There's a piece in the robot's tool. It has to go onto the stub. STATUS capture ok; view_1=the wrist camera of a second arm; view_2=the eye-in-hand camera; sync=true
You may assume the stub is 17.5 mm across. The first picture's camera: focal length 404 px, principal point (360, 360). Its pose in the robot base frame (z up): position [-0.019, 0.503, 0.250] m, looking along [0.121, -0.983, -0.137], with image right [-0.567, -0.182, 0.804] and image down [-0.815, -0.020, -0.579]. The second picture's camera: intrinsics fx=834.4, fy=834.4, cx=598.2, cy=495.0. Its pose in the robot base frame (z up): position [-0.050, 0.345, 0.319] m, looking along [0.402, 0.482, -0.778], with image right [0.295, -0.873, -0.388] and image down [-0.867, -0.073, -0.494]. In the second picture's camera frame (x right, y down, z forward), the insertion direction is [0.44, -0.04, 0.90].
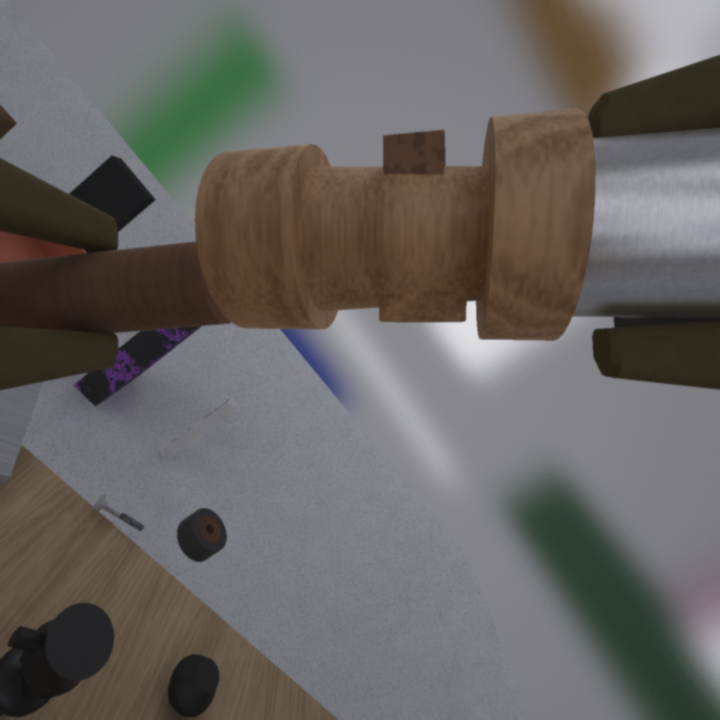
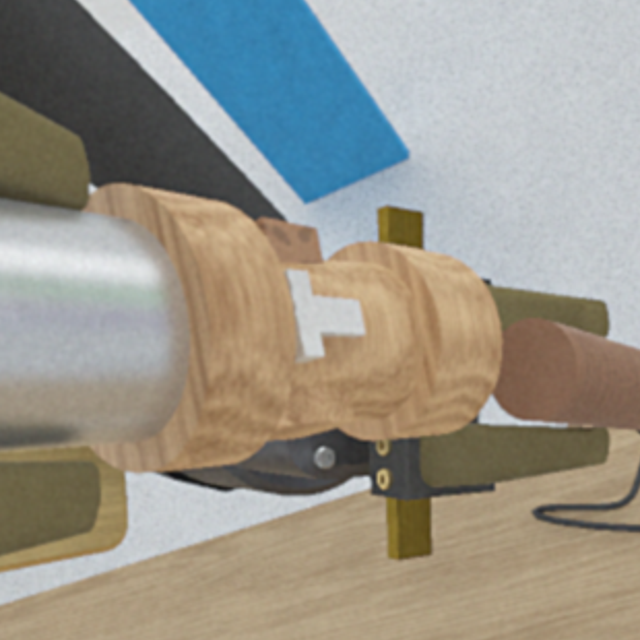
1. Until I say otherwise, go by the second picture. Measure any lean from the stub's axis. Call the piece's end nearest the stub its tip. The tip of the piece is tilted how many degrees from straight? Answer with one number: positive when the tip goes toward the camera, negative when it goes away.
+4°
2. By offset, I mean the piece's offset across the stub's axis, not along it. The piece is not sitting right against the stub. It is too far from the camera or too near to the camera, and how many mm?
Too far from the camera, by 13.0 mm.
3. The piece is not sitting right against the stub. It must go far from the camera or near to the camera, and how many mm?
Near to the camera, by 13.0 mm.
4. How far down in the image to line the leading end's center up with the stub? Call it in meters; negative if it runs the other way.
+0.0008
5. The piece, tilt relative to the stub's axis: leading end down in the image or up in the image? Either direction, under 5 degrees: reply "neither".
up
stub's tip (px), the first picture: (222, 282)
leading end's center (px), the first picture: (244, 245)
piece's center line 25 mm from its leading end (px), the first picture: (385, 240)
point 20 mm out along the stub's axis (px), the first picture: (315, 273)
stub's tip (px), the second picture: (530, 369)
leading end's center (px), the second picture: (432, 345)
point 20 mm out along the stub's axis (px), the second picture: (462, 356)
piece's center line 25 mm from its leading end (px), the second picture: (309, 340)
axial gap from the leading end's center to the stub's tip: 0.0105 m
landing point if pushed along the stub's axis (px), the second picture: (469, 352)
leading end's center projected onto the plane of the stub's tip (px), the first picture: (188, 251)
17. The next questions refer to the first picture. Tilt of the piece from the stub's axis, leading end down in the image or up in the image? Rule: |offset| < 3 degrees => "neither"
up
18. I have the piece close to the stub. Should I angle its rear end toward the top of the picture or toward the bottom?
Top
